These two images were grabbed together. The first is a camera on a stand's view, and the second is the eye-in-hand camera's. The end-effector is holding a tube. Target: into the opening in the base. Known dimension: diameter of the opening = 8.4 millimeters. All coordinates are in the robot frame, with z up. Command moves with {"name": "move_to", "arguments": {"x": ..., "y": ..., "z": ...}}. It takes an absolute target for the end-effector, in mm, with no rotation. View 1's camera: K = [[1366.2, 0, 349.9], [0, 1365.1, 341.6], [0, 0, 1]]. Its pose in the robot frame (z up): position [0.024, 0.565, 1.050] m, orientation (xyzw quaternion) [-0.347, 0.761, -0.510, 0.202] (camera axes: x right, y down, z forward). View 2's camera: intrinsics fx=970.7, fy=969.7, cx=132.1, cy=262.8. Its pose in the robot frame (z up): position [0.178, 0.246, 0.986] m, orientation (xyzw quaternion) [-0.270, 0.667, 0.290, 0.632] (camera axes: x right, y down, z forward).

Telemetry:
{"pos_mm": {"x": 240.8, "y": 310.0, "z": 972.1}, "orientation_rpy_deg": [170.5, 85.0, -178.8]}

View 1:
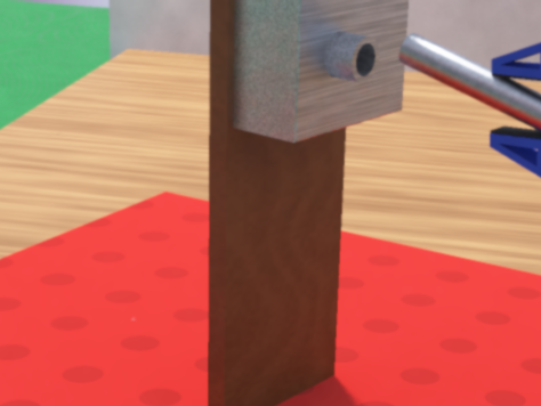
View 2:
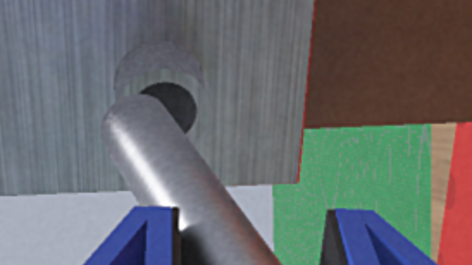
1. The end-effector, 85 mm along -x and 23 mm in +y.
{"name": "move_to", "arguments": {"x": 155.8, "y": 333.0, "z": 972.1}}
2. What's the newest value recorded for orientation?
[170.5, 85.0, -178.8]
